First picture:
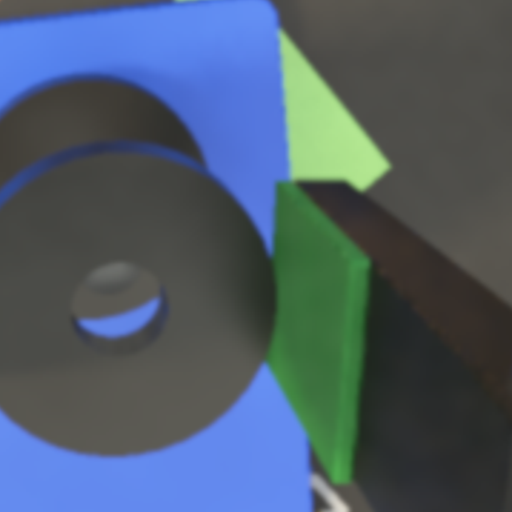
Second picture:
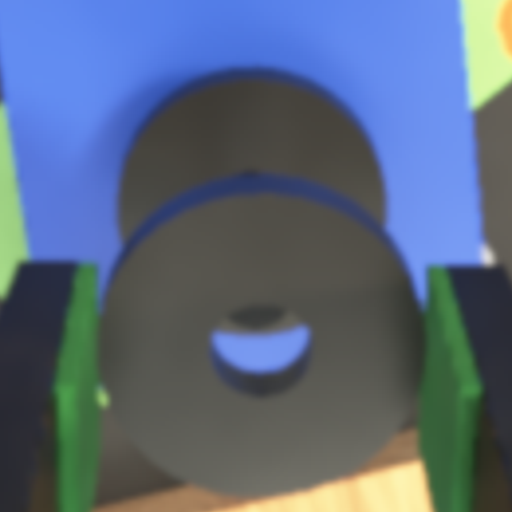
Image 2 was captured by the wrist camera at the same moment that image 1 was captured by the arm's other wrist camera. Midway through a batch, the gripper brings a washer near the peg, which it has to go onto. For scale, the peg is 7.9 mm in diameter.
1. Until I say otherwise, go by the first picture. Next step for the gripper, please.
It's lined up and straight, so slide it straight on.

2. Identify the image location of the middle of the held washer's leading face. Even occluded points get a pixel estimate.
(113, 291)

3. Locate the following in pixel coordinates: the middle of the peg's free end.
(108, 261)

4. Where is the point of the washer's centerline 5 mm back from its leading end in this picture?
(118, 305)

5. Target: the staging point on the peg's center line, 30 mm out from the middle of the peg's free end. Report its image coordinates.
(138, 349)

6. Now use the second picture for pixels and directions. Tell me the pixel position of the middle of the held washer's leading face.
(260, 326)

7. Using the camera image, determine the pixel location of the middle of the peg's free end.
(255, 295)

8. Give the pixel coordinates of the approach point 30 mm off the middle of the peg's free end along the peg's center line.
(259, 412)

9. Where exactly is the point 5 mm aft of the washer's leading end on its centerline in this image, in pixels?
(261, 345)

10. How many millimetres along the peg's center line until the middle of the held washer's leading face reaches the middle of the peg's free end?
10 mm

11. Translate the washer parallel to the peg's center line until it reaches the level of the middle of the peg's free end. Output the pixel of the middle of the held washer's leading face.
(259, 291)

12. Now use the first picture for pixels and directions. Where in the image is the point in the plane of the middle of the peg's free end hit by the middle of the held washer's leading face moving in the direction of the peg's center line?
(105, 265)

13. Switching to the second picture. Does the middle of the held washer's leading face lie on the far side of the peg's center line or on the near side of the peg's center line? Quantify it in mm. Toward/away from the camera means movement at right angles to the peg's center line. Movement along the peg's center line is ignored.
near side, 1 mm
